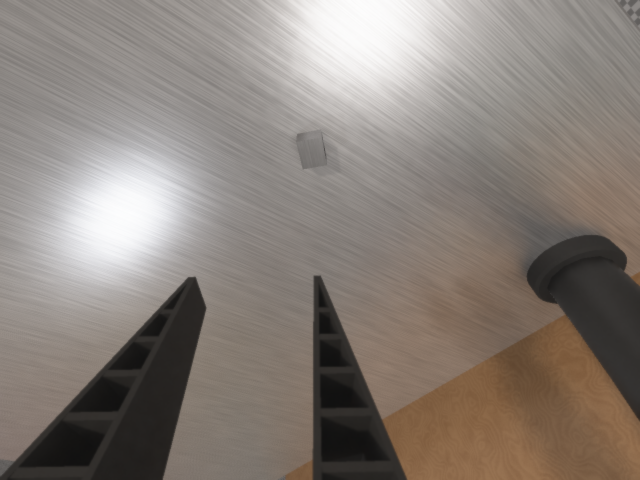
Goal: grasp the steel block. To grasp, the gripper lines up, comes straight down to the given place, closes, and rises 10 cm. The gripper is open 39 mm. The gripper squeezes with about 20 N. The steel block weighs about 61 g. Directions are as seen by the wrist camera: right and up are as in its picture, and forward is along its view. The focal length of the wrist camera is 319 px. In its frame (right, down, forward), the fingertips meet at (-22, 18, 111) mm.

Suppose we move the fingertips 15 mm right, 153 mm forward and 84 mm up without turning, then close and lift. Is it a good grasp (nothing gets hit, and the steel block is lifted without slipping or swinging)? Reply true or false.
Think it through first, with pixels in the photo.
Open fingertips: (288, 160) and (335, 159)
Their height above the table: 10 mm
Way in: clear.
The fingers overlap it by 7 mm from their tips.
Width at the pads: 21 mm
Once gripped, the pads press on it about 5° from head-on.
Weight: about 61 g
Center of mass: (311, 149), 8 mm horizontally from the middle of where it's gripped
The pads can hold that.
Answer: true
